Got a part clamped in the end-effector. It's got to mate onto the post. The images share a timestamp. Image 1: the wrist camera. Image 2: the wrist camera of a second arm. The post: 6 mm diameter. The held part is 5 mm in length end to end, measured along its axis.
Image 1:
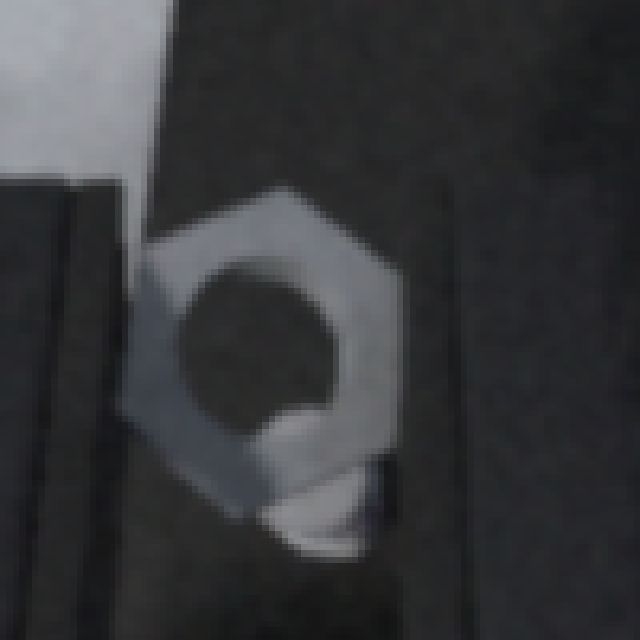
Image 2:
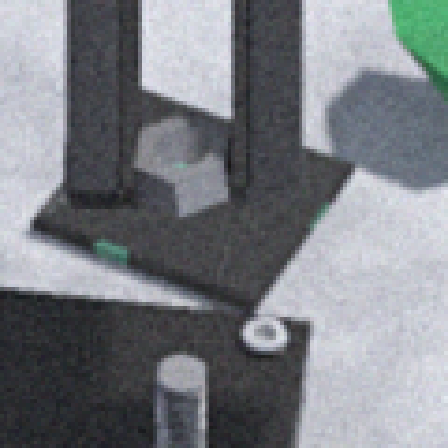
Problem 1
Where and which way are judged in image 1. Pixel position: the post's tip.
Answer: (307, 470)
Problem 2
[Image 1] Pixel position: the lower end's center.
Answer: (255, 363)
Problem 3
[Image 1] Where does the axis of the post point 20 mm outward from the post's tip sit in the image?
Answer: (277, 430)
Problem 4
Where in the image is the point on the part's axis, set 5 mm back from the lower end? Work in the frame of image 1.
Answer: (265, 347)
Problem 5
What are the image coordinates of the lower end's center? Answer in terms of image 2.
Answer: (188, 182)
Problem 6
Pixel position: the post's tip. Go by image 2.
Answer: (181, 372)
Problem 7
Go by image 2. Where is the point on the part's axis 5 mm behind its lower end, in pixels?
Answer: (182, 148)
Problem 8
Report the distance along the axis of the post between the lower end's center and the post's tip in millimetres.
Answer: 31.0 mm
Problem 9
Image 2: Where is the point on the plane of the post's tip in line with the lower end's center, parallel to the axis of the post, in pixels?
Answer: (181, 381)
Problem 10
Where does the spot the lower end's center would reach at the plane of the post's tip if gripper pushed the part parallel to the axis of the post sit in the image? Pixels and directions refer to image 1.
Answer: (307, 439)
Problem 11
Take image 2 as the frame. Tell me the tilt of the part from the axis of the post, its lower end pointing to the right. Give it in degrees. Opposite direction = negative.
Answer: 8
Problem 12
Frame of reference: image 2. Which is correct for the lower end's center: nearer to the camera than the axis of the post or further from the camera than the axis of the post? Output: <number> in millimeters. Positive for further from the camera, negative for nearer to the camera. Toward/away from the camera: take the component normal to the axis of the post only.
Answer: -1.4
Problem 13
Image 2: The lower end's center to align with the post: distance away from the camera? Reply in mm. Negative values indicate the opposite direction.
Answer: 1.4
